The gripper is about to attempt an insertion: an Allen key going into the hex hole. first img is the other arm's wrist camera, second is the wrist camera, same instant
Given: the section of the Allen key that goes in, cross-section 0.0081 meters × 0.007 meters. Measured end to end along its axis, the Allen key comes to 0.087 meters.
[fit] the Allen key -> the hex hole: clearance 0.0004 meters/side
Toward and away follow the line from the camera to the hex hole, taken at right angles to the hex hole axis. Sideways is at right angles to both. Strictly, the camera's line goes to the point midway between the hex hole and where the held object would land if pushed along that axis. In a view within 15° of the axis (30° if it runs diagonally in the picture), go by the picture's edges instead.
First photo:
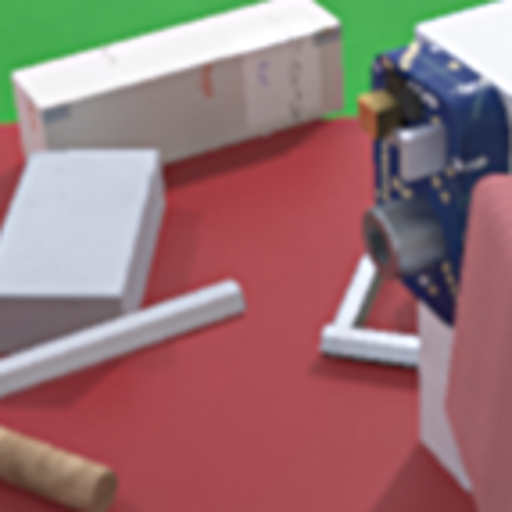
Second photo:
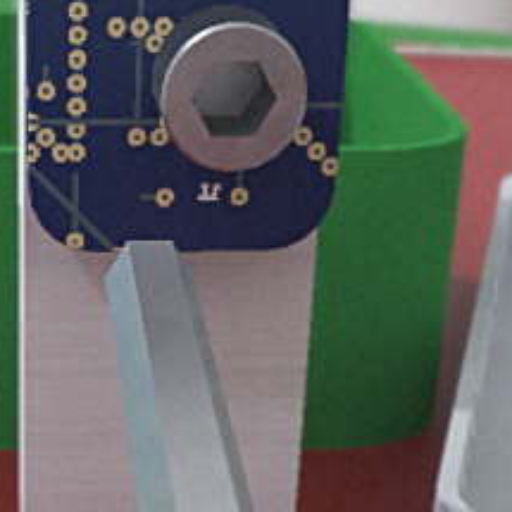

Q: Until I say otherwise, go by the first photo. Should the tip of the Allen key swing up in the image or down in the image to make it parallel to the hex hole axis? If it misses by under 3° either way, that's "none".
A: none
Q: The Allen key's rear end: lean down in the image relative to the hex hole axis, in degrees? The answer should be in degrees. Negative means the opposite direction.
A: +1
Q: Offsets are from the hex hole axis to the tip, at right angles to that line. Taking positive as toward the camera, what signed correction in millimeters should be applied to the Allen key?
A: +15 mm
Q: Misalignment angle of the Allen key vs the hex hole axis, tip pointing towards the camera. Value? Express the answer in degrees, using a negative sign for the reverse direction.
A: +2
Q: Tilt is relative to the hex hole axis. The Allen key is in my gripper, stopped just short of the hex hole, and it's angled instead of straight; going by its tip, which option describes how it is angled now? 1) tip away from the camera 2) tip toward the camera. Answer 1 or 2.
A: 2
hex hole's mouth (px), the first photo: (378, 245)
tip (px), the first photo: (239, 298)
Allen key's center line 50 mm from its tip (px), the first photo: (11, 378)
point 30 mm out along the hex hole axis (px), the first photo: (243, 289)
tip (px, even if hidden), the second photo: (148, 275)
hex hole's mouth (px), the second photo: (234, 99)
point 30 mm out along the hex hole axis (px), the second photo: (277, 175)
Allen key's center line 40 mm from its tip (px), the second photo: (187, 466)
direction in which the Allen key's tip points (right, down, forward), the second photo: [-0.02, -0.51, 0.86]
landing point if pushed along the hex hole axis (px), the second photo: (127, 197)
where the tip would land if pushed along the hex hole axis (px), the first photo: (353, 261)
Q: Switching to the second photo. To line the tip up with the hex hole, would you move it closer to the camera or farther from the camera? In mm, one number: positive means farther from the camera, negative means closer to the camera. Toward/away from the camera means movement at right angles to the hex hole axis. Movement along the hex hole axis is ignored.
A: -5
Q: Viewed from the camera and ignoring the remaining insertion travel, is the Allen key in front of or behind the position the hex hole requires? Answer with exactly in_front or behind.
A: behind
